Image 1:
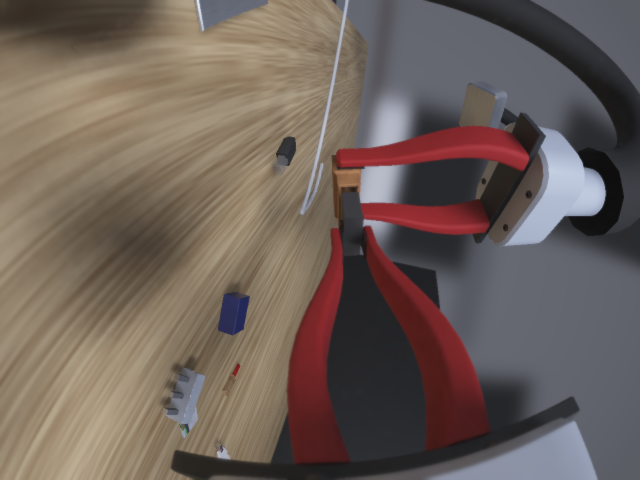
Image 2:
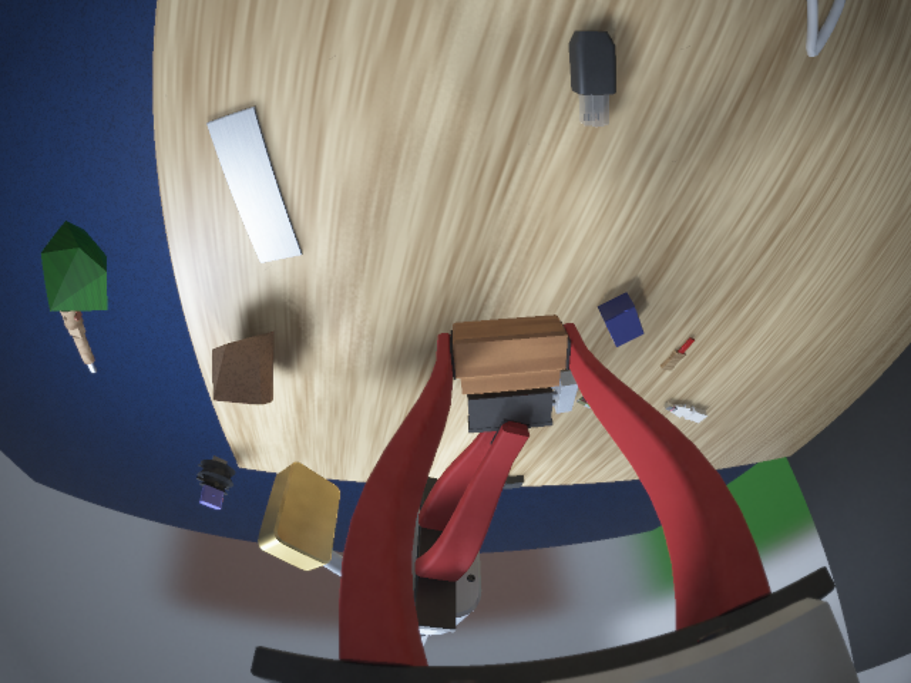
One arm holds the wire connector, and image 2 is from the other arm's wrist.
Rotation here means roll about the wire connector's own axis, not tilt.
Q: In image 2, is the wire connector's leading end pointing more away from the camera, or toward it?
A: toward
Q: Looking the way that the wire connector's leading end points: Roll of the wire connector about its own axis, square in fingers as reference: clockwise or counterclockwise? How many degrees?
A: 0°
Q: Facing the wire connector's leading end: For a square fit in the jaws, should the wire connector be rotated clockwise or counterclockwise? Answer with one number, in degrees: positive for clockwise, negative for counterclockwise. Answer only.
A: 0
